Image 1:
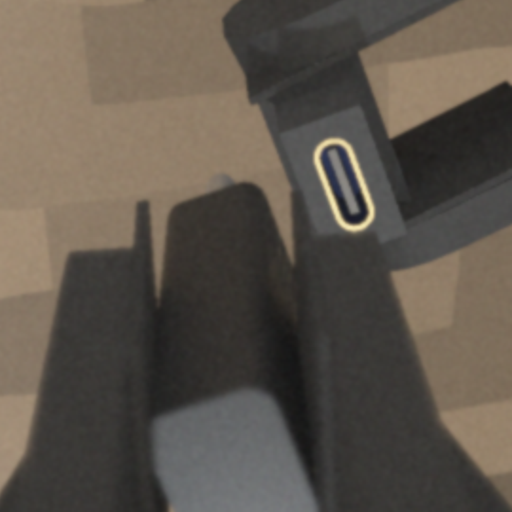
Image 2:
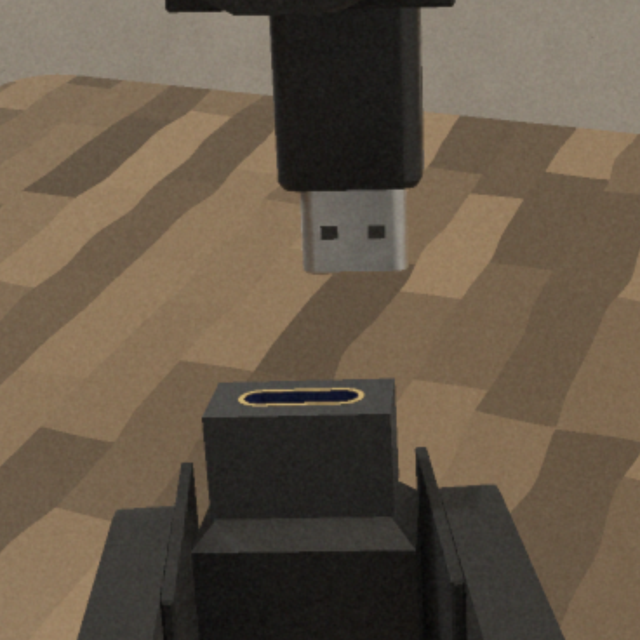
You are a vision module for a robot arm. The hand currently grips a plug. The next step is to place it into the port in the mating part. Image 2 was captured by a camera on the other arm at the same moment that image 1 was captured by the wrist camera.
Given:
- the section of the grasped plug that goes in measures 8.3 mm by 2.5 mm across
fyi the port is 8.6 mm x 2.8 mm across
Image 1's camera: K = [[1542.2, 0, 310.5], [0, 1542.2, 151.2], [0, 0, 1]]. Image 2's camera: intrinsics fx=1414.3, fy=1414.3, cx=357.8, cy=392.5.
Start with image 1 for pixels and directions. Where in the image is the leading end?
(232, 215)
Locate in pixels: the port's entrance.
(344, 184)
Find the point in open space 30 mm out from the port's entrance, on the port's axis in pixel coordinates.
(384, 333)
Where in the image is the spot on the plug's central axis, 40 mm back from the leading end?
(232, 459)
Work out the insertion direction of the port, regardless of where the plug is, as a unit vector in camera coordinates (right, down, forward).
[-0.08, -0.34, 0.94]
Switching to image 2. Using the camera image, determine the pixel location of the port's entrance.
(301, 397)
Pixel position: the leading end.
(355, 271)
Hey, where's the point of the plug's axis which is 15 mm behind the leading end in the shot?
(348, 76)
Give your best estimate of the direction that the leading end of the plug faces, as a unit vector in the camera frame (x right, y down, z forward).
[0.04, 0.95, 0.30]
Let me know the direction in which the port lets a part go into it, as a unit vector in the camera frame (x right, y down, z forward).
[0.05, 0.94, 0.33]
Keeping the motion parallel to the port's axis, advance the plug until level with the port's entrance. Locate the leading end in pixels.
(359, 355)
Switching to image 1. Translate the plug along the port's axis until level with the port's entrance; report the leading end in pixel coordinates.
(230, 185)
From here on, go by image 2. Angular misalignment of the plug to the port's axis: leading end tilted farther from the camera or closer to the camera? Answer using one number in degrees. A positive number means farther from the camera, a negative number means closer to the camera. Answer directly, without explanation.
-2
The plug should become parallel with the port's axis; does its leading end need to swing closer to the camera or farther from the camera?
Farther
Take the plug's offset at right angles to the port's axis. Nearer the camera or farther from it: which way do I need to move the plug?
Nearer the camera.
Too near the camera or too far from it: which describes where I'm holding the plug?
Too far from it.
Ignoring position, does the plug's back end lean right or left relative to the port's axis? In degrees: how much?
Right, 1 degree
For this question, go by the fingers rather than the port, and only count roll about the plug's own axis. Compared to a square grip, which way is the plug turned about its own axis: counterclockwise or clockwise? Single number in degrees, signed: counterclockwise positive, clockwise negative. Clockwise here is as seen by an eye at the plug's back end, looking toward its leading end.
+17
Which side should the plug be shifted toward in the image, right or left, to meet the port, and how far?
Left, 5 mm
